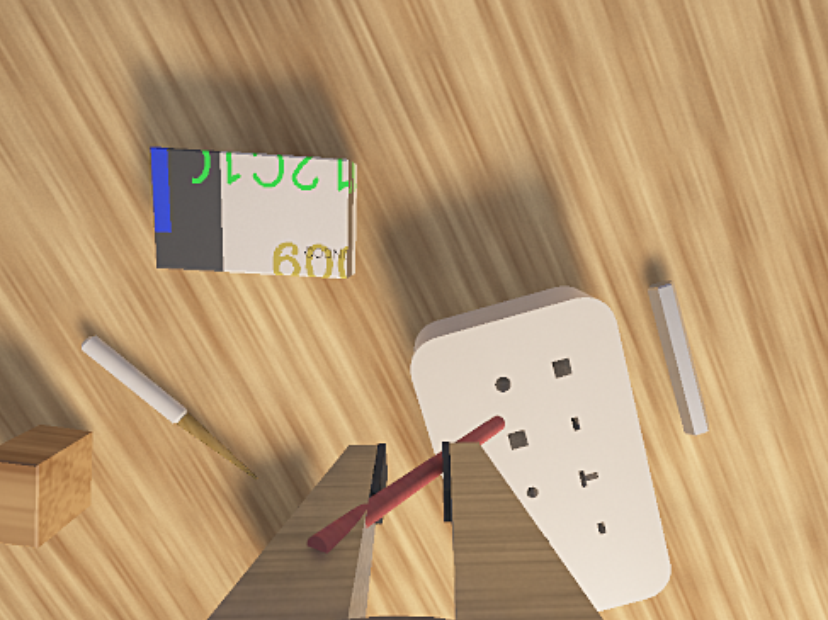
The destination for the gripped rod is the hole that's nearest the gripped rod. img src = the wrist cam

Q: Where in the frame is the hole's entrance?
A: [503, 384]

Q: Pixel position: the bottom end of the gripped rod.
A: [498, 423]

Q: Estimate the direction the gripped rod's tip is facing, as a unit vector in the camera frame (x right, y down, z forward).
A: [0.45, -0.19, 0.87]

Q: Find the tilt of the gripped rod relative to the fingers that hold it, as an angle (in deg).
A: 33°

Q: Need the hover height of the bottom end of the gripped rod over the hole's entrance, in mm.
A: 27 mm

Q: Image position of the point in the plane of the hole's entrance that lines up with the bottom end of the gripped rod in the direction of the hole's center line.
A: [489, 393]

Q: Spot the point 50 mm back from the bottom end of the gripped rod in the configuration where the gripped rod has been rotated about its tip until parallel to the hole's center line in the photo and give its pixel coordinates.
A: [525, 516]

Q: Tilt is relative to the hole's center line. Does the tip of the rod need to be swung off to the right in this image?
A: No.

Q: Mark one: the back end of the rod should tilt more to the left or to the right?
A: right

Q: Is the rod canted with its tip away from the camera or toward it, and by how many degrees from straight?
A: Tip away from the camera, 11°

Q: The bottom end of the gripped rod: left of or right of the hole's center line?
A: Left
